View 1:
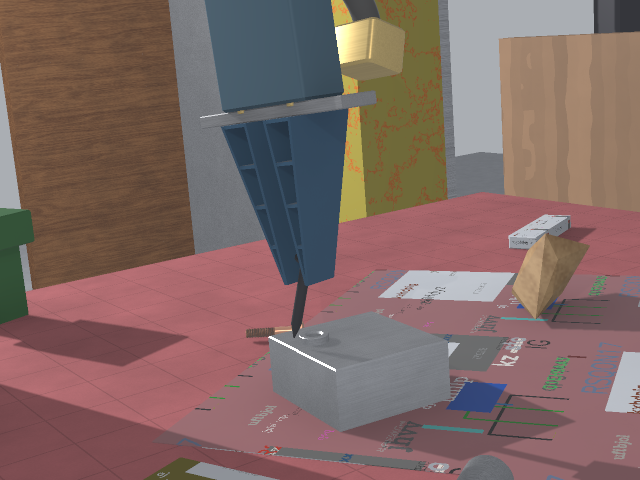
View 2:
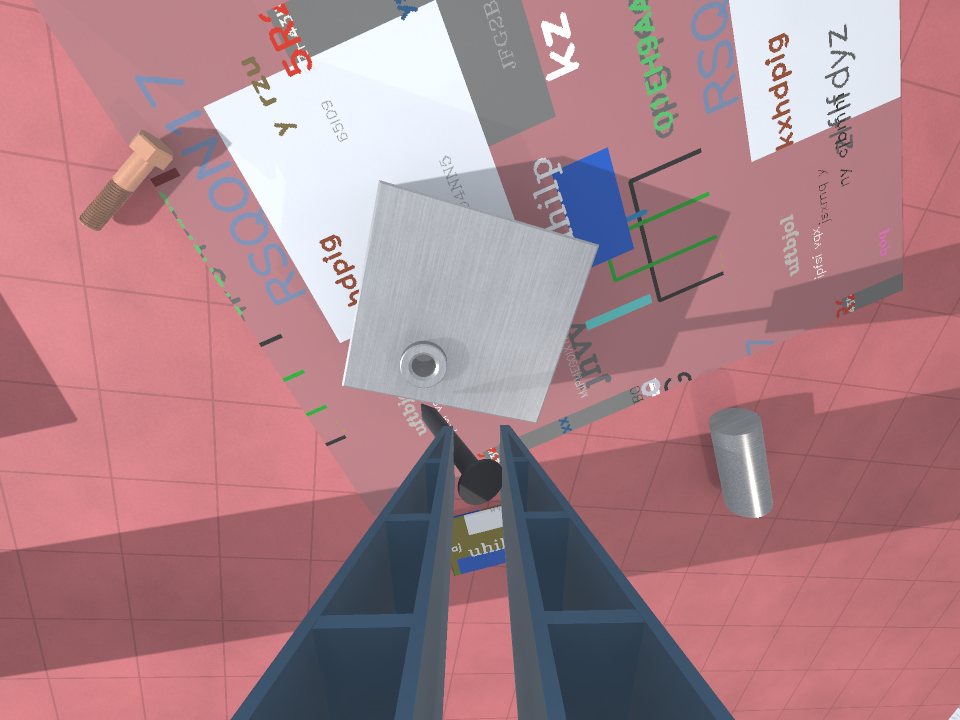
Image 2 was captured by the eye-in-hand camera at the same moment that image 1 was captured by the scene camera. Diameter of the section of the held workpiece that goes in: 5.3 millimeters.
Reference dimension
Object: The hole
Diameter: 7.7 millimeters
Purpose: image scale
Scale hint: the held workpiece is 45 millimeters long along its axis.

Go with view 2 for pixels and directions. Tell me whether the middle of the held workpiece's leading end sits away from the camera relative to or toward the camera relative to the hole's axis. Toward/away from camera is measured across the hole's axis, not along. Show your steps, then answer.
View 2: tip at (421, 404), hole at (423, 366)
View 1: tip at (294, 337), hole at (313, 333)
Let g be the gap along the axis, d the offset away from view 2's camera, and s the offset to the right in view 2
s ≈ -0.3 mm
In view 2 it looks 12.2 mm out along the axis: 0.36 g + 0.93 d = 12.2
In view 1 it looks -1.0 mm out along the axis: 0.95 g - 0.19 d - 0.23 s = -1.0
Solving: g = 1.4 mm, d = 12.6 mm
=> away
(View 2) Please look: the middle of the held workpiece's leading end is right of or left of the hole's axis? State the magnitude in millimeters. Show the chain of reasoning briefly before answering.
Tip at (421, 404), hole at (423, 366)
Gap along the axis ≈ 1.4 mm
Pushed straight in, it lands at (421, 402)
Its miss has a component of 1.1 px left
Scale that way ≈ 3.13 px/mm
Offset = 1.1 / 3.13 = 0.4 mm
=> left, 0.4 mm
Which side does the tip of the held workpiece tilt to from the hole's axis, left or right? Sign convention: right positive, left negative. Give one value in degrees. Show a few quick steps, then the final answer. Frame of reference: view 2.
Tip at (421, 404)
30 mm back along its center line: (457, 451)
If it were straight, that would be at (420, 456)
The difference has a component of 37.5 px right
At about 3.87 px/mm, that's 37.5 / 3.87 = 9.7 mm
Its rear end leans asin(9.7 / 30) = 19° that way, so its tip points left
=> -19
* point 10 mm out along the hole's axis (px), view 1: (312, 314)
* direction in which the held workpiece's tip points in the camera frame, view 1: [-0.15, 0.89, 0.43]
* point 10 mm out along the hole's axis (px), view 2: (423, 379)
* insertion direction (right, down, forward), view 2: [-0.12, -0.34, 0.93]
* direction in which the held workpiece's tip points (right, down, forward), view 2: [-0.43, -0.32, 0.84]
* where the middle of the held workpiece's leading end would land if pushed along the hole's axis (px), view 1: (294, 340)
